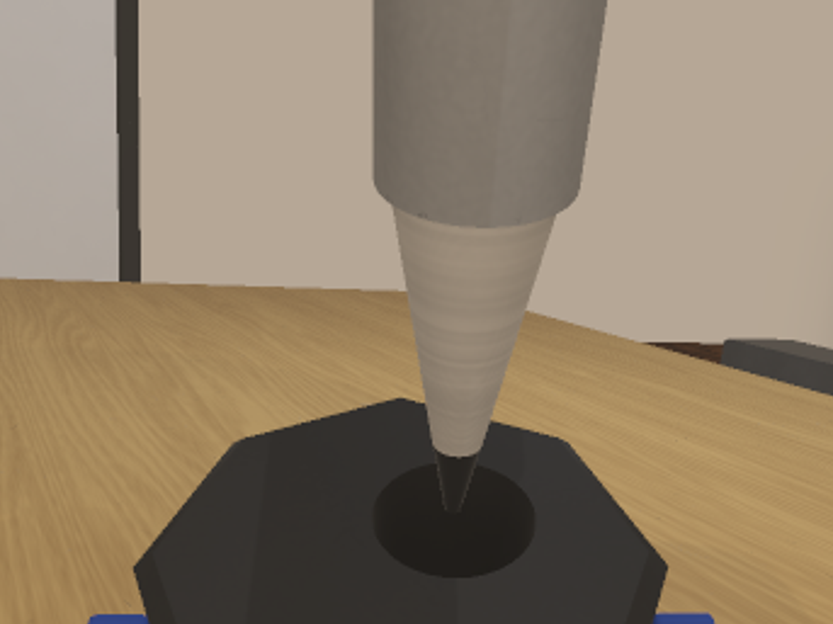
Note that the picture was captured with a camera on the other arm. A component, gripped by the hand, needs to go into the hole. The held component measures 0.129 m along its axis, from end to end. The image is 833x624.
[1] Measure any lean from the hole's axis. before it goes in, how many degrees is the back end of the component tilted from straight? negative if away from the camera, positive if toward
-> -2°
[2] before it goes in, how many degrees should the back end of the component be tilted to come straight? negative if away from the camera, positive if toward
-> +2°
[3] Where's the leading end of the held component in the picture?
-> (452, 508)
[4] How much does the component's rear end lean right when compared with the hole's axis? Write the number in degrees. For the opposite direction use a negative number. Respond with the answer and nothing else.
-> 1
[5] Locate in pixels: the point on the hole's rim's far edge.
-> (456, 462)
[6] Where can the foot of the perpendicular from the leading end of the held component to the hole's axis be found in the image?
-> (454, 505)
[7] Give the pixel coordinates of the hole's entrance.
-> (453, 516)
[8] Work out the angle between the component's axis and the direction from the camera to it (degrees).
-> 48°
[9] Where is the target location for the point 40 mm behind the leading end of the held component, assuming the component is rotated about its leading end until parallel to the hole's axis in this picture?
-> (469, 149)
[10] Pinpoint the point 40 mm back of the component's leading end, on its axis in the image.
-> (478, 142)
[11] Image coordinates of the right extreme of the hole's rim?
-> (536, 520)
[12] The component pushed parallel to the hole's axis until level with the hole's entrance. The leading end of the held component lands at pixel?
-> (452, 518)
